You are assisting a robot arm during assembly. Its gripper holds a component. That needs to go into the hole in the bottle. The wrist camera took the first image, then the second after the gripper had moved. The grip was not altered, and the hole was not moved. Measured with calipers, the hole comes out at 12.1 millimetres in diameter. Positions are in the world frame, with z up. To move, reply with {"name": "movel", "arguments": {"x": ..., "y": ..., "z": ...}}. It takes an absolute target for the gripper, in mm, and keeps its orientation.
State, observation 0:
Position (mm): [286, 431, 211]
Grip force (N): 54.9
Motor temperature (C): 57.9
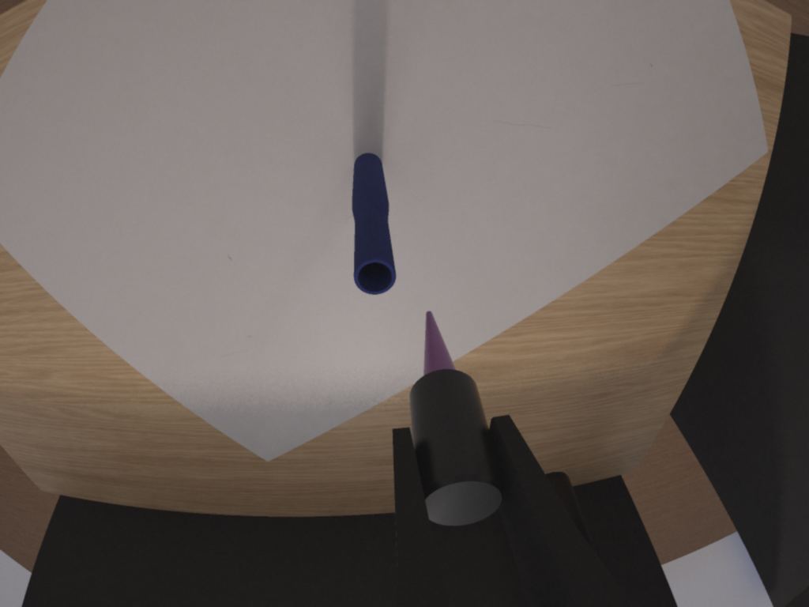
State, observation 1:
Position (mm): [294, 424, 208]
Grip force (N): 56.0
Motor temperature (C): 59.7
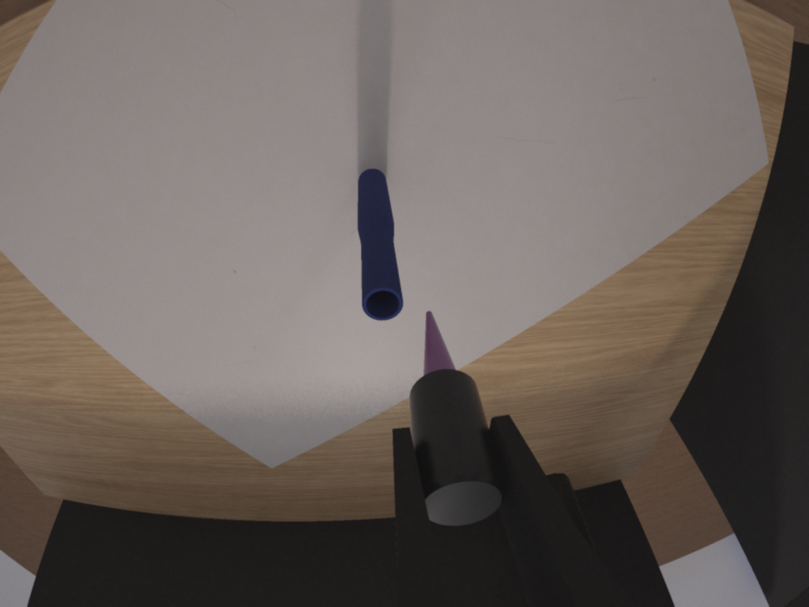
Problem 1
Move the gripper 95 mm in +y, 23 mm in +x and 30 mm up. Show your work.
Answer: Now at [294, 424, 208]
Move by [23, 95, 30]
x: 294 + 23 = 317
y: 424 + 95 = 519
z: 208 + 30 = 238
Answer: {"name": "movel", "arguments": {"x": 317, "y": 519, "z": 238}}
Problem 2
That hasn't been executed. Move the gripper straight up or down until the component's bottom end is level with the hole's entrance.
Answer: {"name": "movel", "arguments": {"x": 294, "y": 424, "z": 205}}
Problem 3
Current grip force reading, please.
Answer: 56.0 N
